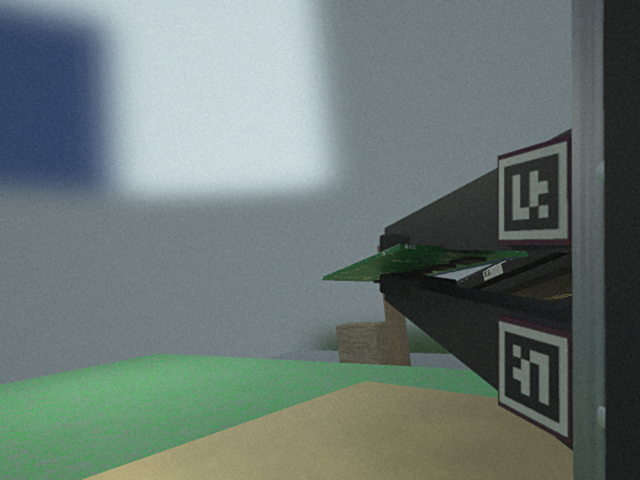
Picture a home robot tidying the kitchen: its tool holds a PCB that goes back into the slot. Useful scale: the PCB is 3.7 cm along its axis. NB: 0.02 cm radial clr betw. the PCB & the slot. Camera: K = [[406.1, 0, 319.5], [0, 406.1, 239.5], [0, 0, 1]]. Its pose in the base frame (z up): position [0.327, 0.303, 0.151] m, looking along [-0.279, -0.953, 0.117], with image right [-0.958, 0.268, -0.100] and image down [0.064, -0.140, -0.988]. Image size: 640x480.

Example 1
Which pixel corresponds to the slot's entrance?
(523, 269)
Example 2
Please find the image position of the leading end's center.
(452, 270)
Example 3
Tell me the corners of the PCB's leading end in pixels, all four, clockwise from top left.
(406, 278), (523, 251), (524, 257), (406, 282)
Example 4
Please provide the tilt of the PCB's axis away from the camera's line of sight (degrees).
57
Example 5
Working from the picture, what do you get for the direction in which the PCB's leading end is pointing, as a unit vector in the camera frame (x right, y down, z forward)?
[0.97, 0.05, 0.25]
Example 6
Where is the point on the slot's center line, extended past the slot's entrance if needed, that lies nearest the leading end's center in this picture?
(452, 270)
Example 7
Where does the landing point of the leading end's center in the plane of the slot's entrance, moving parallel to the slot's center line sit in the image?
(523, 269)
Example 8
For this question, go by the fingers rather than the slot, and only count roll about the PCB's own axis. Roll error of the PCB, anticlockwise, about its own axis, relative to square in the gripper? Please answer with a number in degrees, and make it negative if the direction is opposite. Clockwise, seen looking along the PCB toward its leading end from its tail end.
11
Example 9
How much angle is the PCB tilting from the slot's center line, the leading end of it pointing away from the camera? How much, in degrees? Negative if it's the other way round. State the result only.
-1
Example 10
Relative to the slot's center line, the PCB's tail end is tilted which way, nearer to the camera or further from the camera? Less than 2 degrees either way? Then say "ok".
ok
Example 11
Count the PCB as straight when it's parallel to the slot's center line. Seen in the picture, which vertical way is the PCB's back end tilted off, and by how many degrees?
Up, 3°
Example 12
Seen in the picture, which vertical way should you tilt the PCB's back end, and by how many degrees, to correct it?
Down, 3°
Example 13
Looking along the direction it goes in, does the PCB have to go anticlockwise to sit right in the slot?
Yes
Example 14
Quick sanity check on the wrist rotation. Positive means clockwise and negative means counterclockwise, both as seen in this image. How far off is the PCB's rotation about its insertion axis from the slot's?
9°
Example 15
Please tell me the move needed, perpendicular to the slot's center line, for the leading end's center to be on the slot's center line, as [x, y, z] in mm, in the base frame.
[0.0, 0.0, 0.0]
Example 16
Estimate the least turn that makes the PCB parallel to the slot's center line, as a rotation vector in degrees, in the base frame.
[0, 3, 1]
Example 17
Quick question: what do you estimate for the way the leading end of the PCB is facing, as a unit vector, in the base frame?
[-0.99, 0.01, -0.12]
